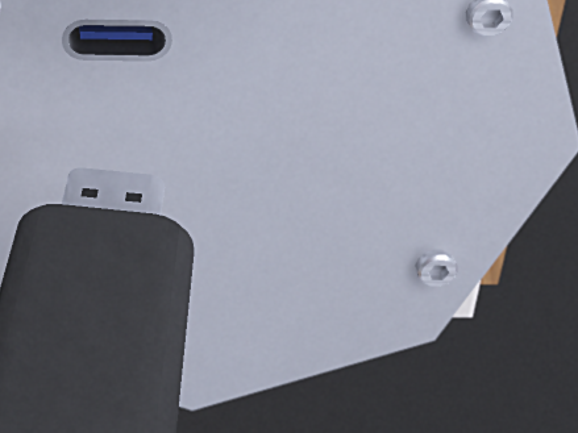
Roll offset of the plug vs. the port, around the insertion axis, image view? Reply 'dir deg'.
ccw 2
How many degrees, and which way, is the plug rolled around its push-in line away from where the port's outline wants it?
2° counterclockwise.
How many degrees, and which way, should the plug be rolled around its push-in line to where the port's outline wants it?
2° clockwise.
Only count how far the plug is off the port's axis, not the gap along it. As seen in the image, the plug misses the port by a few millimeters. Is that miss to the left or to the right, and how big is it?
To the left, 1.4 mm
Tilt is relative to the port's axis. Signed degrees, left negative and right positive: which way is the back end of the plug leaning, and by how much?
-11°
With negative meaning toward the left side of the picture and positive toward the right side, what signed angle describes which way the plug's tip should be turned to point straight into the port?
-11°
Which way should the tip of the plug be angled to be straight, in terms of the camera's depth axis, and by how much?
Away from the camera, 2°
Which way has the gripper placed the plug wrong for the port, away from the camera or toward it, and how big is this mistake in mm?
Away from the camera, 6.5 mm.
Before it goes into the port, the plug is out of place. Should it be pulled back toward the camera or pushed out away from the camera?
Pulled back
